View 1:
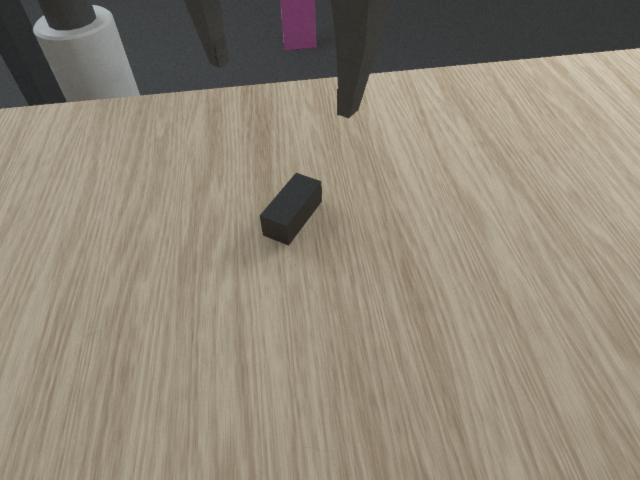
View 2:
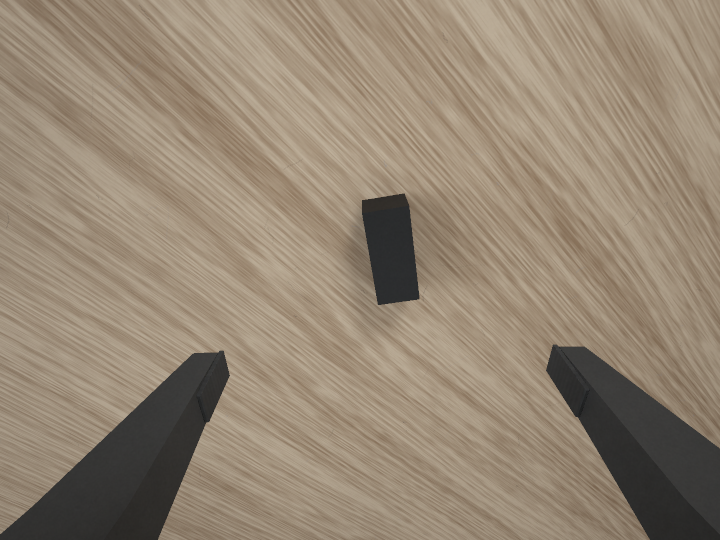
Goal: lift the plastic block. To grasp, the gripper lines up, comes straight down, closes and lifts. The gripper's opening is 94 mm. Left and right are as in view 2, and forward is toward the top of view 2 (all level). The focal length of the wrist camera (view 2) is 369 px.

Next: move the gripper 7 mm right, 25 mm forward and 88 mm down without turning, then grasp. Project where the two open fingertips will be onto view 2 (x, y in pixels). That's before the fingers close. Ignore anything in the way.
(292, 195) and (491, 191)

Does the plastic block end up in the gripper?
No

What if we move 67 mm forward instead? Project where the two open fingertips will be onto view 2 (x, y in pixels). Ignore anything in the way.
(174, 115) and (625, 103)

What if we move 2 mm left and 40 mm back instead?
(241, 453) and (516, 449)

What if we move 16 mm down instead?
(242, 330) and (527, 325)

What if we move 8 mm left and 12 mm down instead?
(212, 337) and (505, 332)

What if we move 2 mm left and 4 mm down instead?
(223, 354) and (535, 348)

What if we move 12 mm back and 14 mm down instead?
(246, 360) and (521, 355)

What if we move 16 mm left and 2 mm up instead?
(169, 368) and (496, 363)
